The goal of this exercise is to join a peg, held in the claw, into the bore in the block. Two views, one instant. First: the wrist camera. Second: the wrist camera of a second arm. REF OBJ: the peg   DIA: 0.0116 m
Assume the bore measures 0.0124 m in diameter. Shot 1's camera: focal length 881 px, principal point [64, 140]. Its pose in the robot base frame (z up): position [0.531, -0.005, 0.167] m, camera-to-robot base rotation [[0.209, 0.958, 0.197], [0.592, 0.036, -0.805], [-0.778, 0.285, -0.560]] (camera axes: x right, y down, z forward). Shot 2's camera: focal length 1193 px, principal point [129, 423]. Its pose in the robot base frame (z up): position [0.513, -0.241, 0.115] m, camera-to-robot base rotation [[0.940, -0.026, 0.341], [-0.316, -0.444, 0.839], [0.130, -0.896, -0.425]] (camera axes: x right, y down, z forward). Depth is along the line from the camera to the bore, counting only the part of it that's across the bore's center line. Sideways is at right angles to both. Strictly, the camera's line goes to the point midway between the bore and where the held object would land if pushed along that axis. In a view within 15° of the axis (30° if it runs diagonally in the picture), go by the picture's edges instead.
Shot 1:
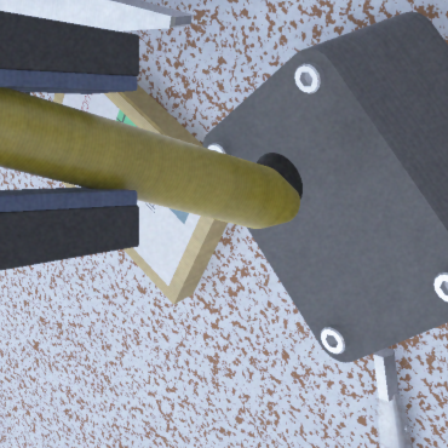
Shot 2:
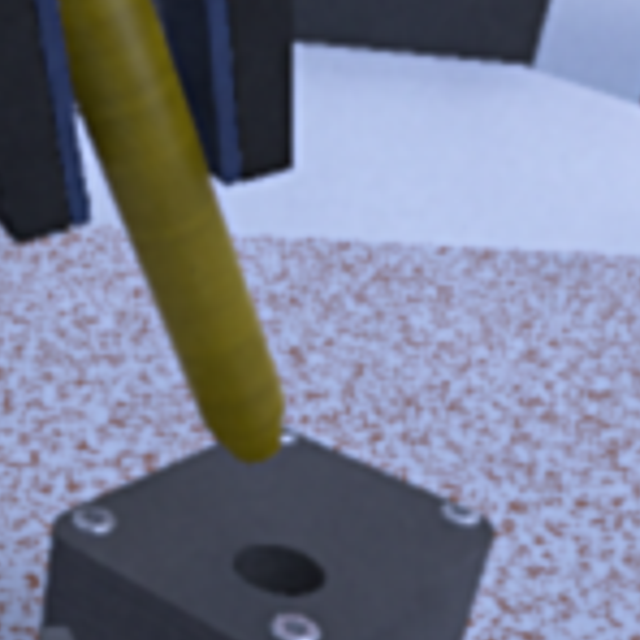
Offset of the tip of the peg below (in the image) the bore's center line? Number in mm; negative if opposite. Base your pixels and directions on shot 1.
4.7
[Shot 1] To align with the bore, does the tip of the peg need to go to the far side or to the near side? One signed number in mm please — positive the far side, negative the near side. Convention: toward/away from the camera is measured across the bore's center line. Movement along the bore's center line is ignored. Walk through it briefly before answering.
Shot 1: tip at [285, 204], bore at [278, 181]
Shot 2: tip at [257, 446], bore at [279, 569]
Let g be the gap along the axis, d the offset away from shot 1's camera, and s the offset downward in shot 1
s ≈ 4.7 mm
In shot 1 it looks 0.8 mm out along the axis: 0.7 g + 0.71 d - 0.01 s = 0.8
In shot 2 it looks 15.4 mm out along the axis: 0.86 g - 0.28 d + 0.42 s = 15.4
Solving: g = 12.1 mm, d = -10.7 mm
Answer: 10.7
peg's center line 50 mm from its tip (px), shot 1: [71, 146]
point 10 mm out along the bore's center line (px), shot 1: [245, 196]
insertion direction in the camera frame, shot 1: [0.78, -0.28, 0.56]
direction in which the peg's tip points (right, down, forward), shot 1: [0.80, 0.22, 0.55]
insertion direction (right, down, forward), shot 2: [-0.13, 0.90, 0.43]
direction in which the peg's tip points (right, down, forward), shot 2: [0.33, 0.75, 0.57]
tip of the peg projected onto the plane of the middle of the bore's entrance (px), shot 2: [242, 523]
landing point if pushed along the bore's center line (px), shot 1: [324, 184]
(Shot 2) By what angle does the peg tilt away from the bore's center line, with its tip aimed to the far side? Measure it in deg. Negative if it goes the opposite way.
18
